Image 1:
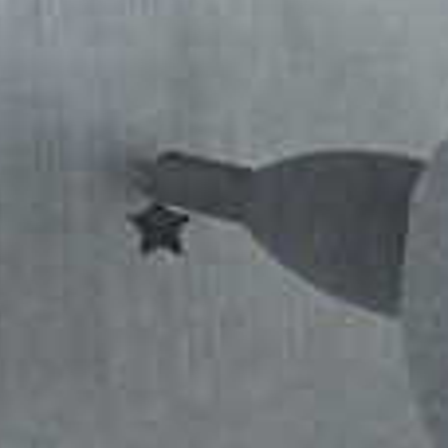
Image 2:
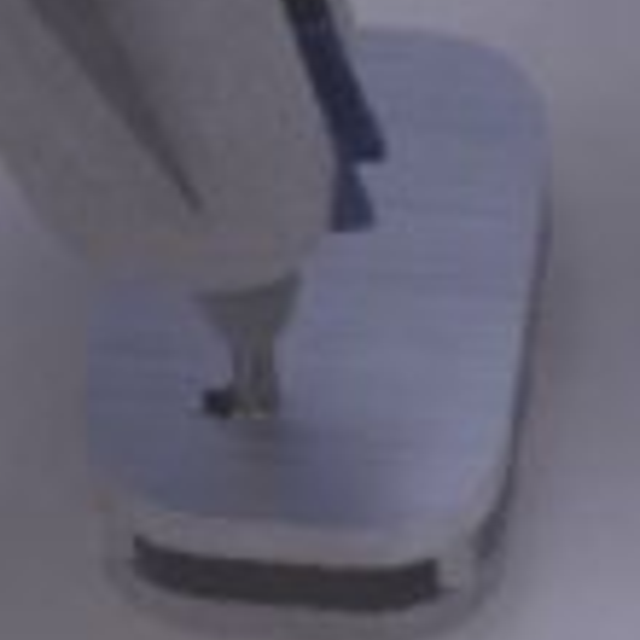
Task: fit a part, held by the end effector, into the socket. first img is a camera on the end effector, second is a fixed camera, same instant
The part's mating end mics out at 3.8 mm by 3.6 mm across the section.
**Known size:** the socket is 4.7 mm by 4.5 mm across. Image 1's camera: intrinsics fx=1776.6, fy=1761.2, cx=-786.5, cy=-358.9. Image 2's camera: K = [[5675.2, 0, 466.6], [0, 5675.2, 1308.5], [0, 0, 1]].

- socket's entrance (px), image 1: (160, 226)
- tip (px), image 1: (158, 176)
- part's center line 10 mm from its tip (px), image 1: (260, 202)
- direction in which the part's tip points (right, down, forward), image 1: [-0.13, 0.14, 0.98]
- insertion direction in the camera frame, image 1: [-0.02, 0.15, 0.99]
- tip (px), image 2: (262, 400)
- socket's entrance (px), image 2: (221, 403)
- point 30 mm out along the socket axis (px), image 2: (199, 168)
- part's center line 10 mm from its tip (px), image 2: (252, 336)
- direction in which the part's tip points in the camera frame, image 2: [0.05, 0.38, 0.92]
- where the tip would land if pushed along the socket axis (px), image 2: (262, 404)
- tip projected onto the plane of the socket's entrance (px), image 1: (153, 175)
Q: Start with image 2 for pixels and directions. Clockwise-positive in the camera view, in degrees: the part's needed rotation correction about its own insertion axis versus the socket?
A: -20°
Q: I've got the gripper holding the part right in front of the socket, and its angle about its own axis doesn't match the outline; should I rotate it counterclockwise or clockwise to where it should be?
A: Rotate it 20° counterclockwise.
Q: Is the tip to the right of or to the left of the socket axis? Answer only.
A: right
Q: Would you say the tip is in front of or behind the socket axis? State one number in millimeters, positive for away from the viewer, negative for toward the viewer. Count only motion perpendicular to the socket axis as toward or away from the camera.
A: -0.6
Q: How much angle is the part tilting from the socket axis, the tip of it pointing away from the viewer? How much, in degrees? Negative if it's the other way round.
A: 6
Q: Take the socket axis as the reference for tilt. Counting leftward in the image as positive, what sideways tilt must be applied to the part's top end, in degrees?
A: -2°
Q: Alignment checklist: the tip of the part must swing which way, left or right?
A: left
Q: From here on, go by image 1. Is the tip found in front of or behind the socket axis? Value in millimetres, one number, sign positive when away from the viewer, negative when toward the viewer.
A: -1.2
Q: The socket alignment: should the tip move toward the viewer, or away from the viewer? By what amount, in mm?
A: away, 1.2 mm
